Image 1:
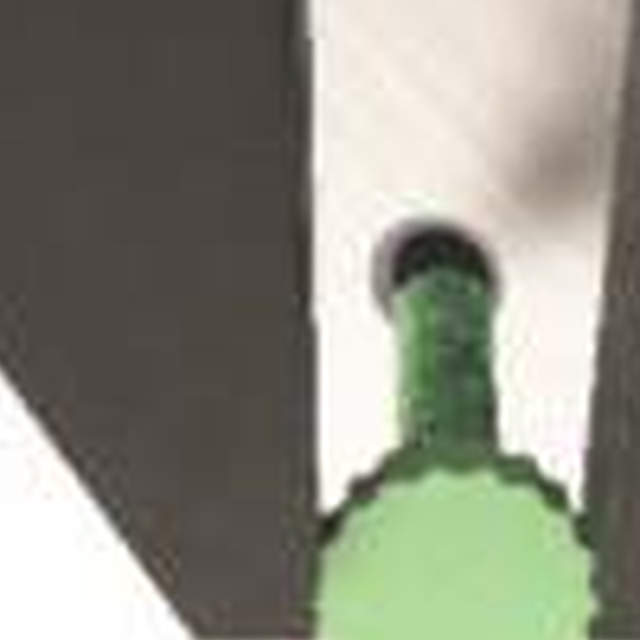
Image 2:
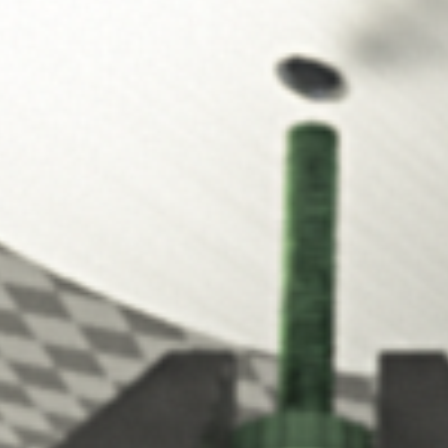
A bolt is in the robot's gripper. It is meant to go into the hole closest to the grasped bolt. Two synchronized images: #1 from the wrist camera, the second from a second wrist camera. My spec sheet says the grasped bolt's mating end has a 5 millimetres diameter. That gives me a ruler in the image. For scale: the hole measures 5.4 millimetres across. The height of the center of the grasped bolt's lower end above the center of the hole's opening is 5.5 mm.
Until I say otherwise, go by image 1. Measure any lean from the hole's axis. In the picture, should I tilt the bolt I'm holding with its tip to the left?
No
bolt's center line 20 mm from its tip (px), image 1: [450, 483]
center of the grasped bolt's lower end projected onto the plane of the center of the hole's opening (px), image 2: [331, 81]
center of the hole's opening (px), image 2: [311, 79]
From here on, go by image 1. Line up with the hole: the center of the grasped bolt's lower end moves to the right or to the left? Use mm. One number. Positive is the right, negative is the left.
-1.8
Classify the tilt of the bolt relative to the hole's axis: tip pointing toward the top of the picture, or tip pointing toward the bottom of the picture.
up
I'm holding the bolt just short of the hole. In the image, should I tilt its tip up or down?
Down
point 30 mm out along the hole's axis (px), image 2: [202, 378]
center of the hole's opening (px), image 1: [436, 281]
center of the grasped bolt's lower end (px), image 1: [442, 313]
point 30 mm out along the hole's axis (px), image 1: [261, 504]
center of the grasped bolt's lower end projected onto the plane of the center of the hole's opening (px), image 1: [470, 277]
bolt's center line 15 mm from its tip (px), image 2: [308, 289]
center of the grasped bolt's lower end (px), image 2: [312, 133]
